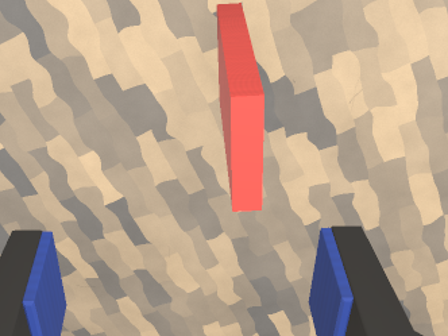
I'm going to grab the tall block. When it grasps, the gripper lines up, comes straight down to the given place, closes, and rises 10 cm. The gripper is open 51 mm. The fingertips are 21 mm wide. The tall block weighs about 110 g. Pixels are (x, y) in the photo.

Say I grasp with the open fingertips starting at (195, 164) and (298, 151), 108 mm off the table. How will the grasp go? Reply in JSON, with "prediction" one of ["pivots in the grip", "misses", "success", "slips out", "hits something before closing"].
{"prediction": "success"}
